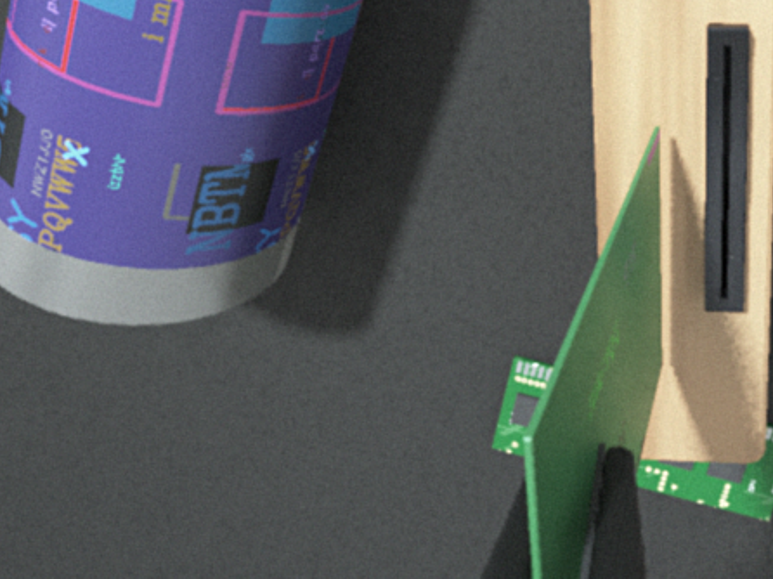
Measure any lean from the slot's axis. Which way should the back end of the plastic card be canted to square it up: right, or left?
It should be canted right.
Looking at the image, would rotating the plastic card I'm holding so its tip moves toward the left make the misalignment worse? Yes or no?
No
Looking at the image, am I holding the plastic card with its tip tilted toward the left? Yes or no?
No
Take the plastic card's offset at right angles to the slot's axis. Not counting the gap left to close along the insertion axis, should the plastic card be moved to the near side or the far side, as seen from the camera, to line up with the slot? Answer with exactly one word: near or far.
near
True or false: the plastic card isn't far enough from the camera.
False
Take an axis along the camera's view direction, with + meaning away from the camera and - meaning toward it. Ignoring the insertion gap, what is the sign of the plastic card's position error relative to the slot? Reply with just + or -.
+
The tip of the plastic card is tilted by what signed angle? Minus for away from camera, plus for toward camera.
+1.6°
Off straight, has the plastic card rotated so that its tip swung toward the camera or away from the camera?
Toward the camera
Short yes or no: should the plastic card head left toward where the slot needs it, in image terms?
No
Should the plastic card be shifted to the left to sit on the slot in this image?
No
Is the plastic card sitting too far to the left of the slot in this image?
Yes
